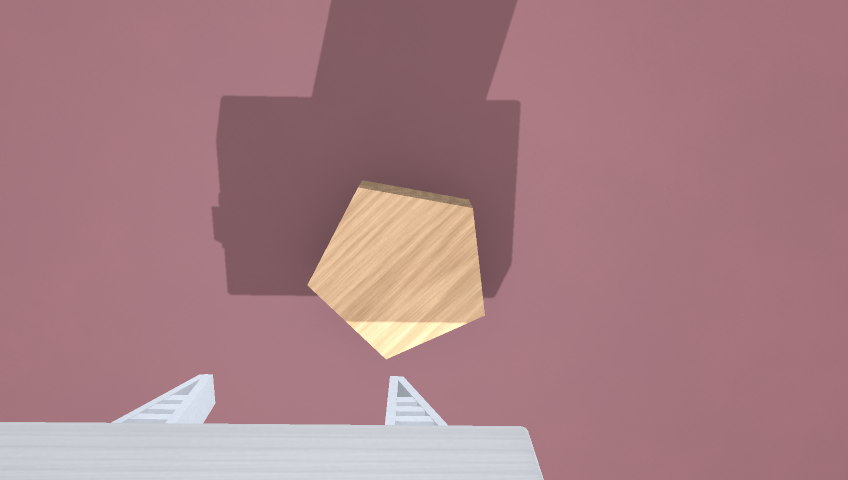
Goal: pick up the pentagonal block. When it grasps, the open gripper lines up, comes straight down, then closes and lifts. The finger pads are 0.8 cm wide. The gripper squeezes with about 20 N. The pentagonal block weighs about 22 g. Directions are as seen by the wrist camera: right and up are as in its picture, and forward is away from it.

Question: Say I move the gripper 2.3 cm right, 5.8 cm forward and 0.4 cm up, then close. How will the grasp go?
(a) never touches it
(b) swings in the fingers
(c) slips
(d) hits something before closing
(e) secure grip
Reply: c

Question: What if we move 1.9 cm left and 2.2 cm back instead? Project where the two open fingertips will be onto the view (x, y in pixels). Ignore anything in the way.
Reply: (91, 415) and (298, 417)
